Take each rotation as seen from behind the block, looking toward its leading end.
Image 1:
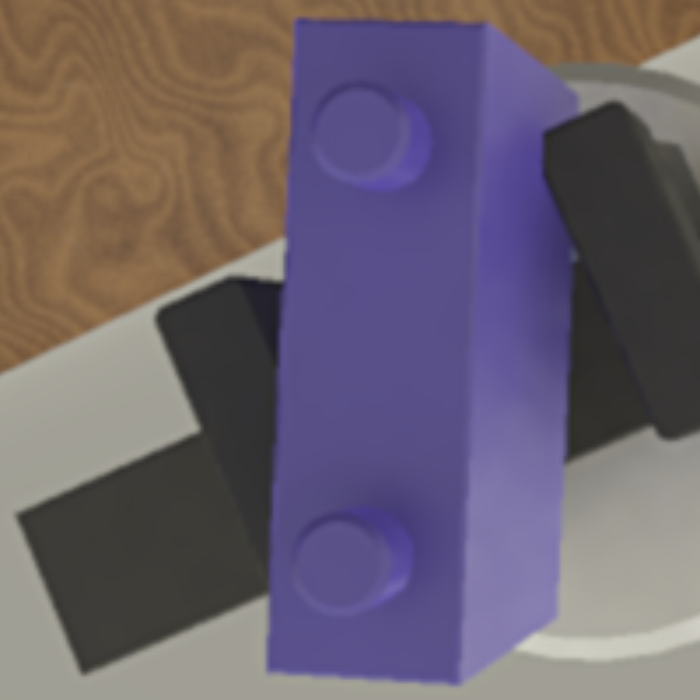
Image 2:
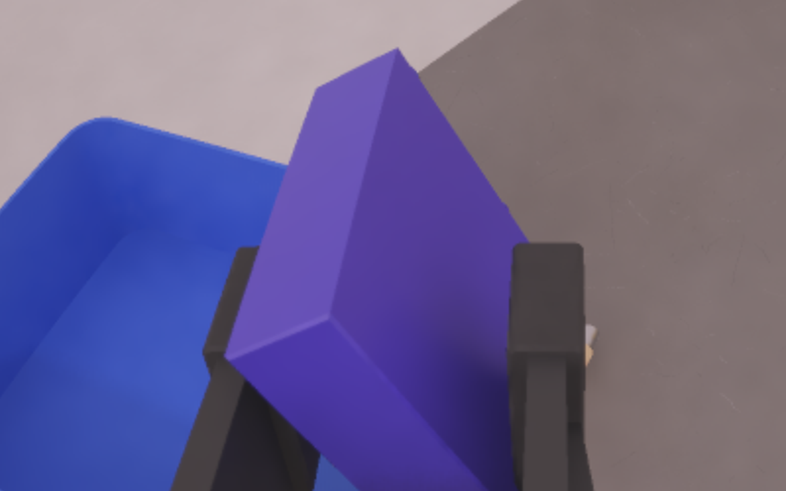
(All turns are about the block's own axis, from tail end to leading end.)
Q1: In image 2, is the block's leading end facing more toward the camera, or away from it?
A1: Away

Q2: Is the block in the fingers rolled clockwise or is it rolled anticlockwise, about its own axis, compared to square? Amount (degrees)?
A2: 26° anticlockwise

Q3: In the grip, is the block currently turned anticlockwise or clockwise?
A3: Anticlockwise
